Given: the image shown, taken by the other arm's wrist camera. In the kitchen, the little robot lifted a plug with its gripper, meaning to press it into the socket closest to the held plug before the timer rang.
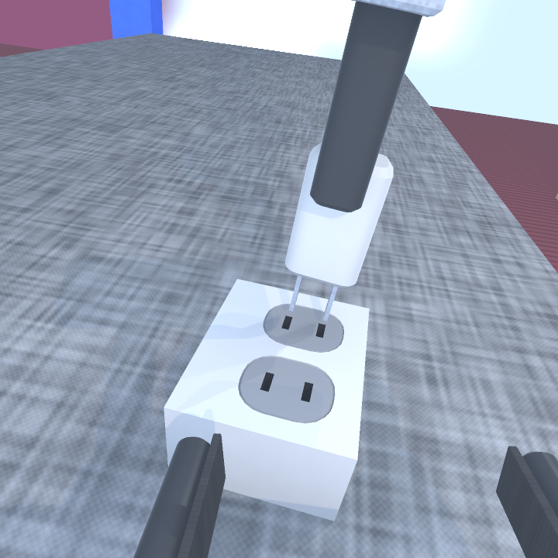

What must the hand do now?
Tilt the plug's back end 4 degrees left, pivoting on its tip. Move the plug 1 mm left and 3 mm to the near side. Then guide it straight in.
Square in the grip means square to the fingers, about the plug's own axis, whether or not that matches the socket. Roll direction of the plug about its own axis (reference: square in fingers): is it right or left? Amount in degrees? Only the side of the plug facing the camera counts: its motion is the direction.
0 degrees
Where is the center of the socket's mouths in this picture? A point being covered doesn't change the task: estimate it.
[303, 326]
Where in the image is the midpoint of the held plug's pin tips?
[308, 311]
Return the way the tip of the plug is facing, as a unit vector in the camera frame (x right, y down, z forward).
[-0.18, 0.81, 0.55]
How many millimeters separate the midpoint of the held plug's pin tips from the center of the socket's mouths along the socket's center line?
5 mm
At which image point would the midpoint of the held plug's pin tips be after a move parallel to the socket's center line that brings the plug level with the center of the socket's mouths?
[307, 321]
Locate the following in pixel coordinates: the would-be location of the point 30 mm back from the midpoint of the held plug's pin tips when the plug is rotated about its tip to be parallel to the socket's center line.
[322, 240]
